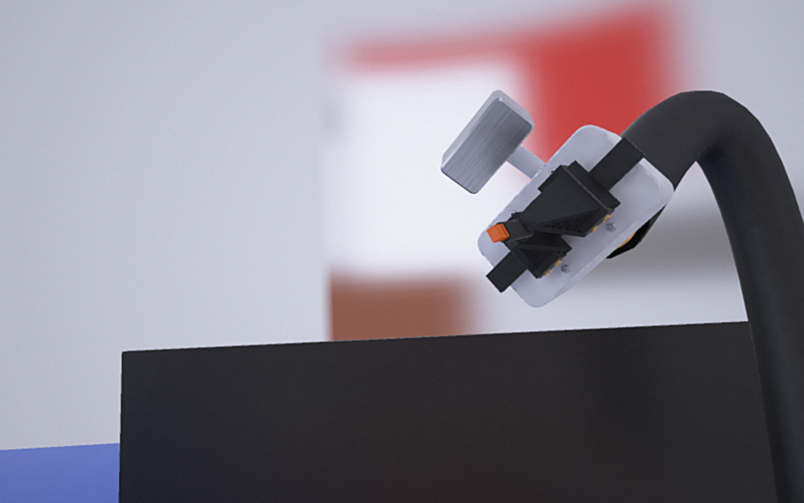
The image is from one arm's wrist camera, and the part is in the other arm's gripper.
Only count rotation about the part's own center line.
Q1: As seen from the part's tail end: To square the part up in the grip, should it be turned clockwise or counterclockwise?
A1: Clockwise

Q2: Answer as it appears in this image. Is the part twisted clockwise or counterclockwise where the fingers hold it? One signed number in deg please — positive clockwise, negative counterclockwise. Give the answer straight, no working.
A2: +14

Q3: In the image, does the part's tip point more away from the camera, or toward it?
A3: Toward
